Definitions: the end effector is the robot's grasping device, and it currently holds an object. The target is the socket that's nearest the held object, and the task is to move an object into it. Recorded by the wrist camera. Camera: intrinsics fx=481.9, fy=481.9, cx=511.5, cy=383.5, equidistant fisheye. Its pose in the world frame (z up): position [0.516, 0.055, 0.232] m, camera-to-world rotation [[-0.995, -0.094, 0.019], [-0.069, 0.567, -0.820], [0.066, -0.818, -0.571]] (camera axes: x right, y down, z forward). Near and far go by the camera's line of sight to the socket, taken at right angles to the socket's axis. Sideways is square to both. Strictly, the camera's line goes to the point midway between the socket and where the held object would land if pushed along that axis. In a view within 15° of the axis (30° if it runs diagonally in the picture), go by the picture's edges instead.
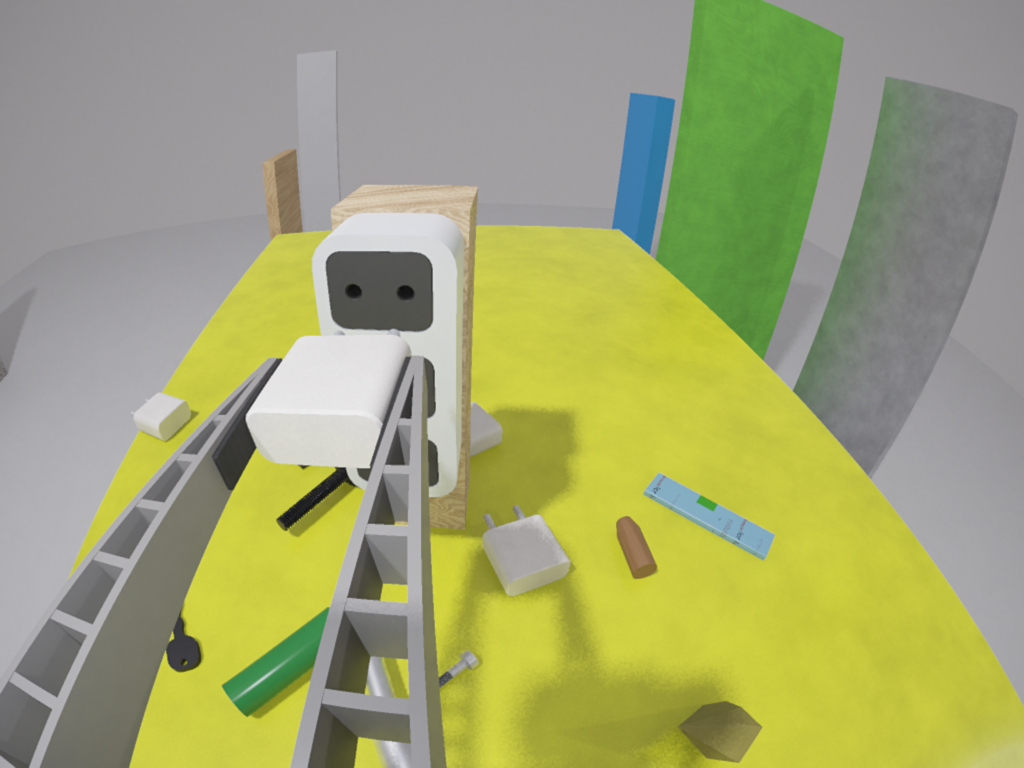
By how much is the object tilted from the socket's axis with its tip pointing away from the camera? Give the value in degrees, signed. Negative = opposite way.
-1
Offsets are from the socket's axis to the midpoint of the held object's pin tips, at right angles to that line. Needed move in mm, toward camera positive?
7 mm
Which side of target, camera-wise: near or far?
Far.
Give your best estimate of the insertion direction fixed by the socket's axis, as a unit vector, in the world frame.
[0.07, -1.00, 0.00]
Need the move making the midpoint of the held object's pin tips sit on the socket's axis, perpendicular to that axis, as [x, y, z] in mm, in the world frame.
[-0.8, -0.1, 7.6]
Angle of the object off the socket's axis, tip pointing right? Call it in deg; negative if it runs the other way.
0
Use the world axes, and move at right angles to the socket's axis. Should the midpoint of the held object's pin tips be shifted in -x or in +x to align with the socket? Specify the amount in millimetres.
1 mm -x
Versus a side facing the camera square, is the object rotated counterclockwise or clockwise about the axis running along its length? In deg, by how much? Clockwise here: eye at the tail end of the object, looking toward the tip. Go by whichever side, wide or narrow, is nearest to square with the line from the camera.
33° counterclockwise
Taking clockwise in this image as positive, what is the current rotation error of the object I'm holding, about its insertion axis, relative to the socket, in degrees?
-4°
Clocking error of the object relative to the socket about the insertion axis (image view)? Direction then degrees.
CCW 4 deg
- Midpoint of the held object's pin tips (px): (366, 334)
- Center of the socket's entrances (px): (379, 292)
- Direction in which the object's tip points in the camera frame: [0.01, -0.58, 0.81]
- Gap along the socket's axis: 16 mm
